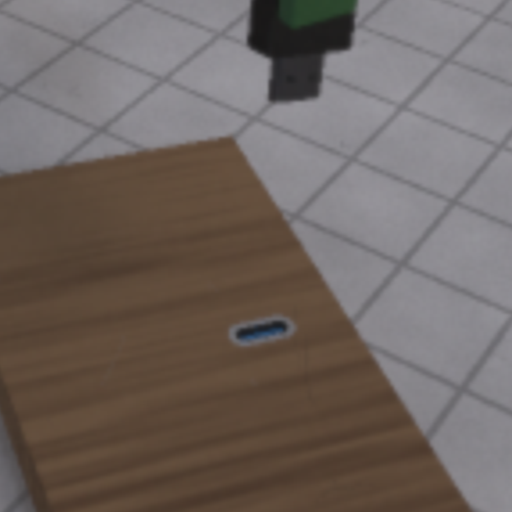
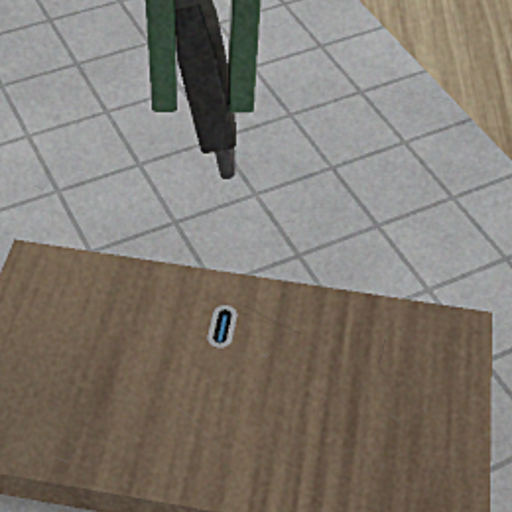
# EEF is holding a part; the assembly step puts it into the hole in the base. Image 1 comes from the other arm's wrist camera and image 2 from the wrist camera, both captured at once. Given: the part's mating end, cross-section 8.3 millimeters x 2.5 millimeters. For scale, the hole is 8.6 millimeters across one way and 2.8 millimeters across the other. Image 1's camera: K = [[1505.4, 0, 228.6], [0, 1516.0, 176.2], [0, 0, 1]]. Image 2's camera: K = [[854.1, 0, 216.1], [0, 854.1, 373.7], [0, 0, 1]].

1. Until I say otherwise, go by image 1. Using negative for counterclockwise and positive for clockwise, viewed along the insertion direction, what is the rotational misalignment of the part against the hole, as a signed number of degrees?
-11°
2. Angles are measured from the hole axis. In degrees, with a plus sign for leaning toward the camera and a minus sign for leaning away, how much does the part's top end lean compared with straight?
-16°
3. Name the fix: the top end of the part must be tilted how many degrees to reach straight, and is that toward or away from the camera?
16 degrees toward the camera
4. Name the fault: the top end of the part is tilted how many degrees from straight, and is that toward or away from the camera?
16 degrees away from the camera
